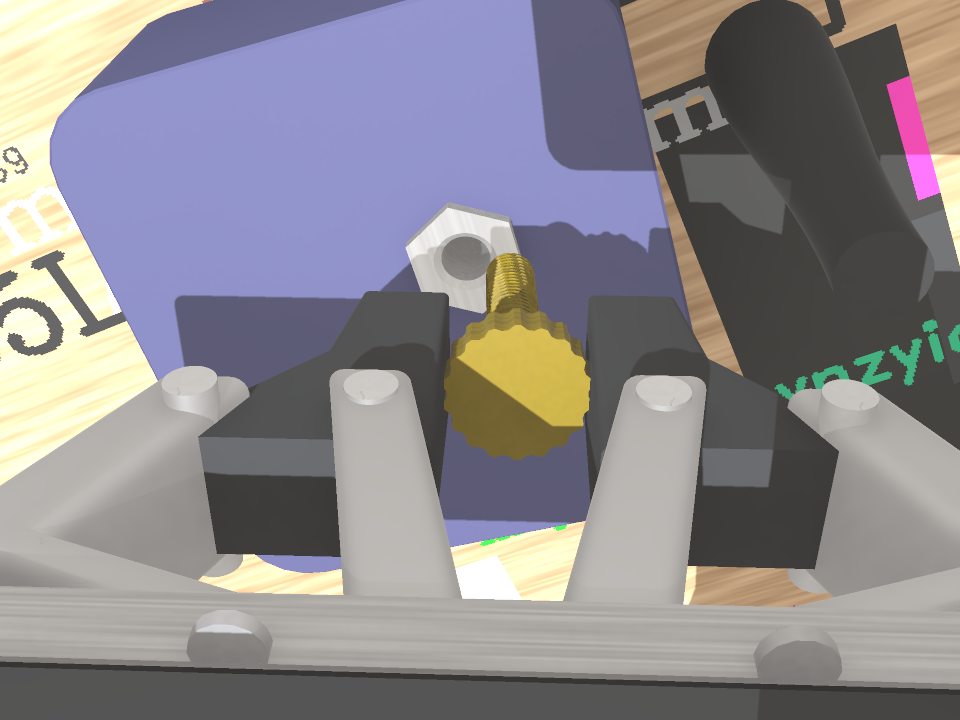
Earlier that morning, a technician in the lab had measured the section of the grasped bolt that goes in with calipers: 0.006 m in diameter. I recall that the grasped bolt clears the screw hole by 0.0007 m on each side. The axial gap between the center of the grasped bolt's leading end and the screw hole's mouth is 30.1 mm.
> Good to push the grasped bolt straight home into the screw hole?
Not yet. Swing the grasped bolt's rear end 7° away from the camera, pivoting on its tip. Shift the grasped bolt 6 mm left and 14 mm away from the camera. Then push it straight in.
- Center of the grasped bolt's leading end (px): (510, 274)
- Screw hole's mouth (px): (465, 262)
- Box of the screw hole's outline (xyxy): [440, 239, 490, 283]
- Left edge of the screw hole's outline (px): (440, 260)
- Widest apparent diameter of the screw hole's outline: 50 px
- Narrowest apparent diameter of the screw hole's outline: 44 px
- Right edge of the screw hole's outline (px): (490, 263)
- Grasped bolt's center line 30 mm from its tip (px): (517, 384)
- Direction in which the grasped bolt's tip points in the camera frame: [0.00, -0.42, 0.91]
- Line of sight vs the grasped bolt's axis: 21°
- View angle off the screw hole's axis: 28°
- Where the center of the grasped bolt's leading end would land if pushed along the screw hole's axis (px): (513, 175)
